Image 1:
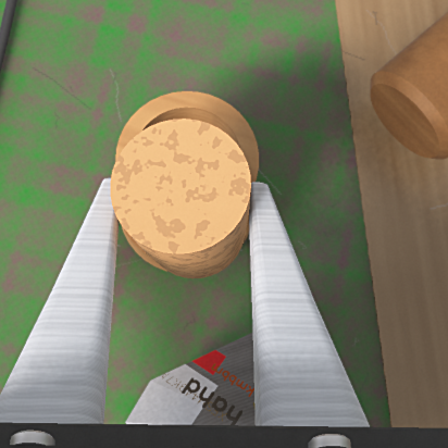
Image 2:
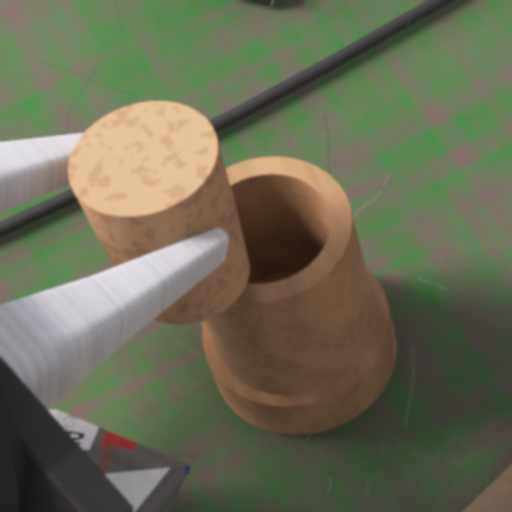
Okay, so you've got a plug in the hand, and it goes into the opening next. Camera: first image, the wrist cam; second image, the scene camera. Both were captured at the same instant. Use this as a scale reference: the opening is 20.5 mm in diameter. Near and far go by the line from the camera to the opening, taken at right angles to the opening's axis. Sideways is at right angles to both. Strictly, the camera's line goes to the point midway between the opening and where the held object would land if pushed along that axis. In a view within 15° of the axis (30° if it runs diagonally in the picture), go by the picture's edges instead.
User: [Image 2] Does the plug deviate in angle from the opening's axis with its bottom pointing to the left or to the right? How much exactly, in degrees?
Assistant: Right, 1°
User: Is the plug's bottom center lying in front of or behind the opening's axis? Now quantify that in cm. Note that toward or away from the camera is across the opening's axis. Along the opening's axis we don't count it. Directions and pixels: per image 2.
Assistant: In front, 0.69 cm
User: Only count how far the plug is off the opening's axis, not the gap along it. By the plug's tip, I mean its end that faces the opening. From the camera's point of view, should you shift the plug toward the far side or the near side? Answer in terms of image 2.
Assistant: The far side
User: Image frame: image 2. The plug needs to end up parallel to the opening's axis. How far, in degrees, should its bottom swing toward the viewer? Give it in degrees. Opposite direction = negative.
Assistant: -6
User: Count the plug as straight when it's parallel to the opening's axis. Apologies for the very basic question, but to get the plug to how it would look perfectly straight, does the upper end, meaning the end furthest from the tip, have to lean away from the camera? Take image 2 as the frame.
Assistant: No
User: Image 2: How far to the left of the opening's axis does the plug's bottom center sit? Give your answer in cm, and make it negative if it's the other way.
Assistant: 1.30
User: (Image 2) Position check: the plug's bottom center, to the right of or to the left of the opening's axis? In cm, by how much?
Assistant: Left, 1.30 cm
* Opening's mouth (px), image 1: (187, 157)
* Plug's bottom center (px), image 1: (195, 229)
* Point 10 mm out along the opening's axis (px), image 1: (188, 141)
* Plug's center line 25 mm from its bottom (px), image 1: (181, 189)
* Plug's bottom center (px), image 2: (190, 277)
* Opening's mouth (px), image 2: (264, 228)
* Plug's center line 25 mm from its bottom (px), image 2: (147, 168)
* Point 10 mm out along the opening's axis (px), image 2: (252, 190)
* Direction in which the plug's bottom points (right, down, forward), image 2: [0.10, 0.59, 0.80]
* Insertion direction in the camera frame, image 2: [0.05, 0.52, 0.85]
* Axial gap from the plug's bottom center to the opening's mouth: 0.37 cm
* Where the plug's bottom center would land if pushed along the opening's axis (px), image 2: (195, 290)
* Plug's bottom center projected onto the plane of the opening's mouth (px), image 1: (195, 233)
